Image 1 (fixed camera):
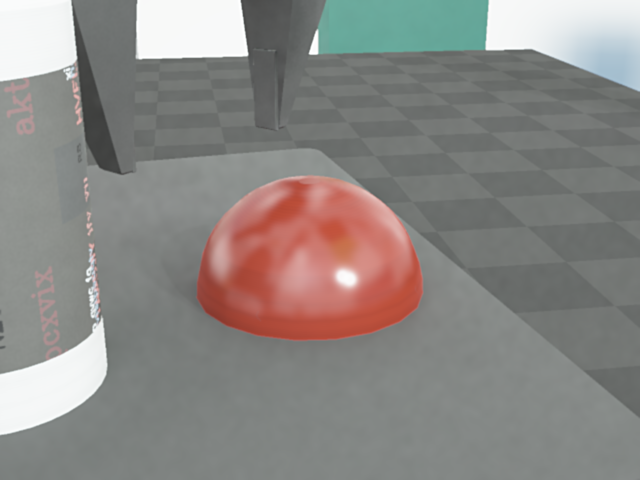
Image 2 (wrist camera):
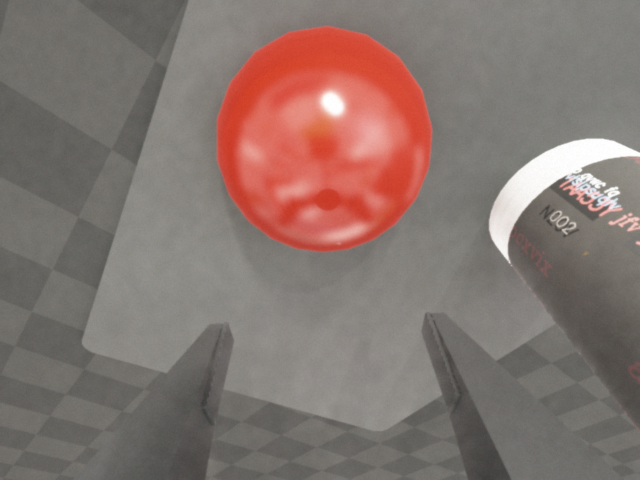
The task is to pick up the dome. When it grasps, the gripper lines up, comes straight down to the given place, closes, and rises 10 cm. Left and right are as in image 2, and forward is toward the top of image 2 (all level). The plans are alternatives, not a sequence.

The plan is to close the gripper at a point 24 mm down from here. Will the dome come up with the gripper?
No

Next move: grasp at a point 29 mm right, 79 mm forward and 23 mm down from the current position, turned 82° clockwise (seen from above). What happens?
A finger hits the dome on the way in.
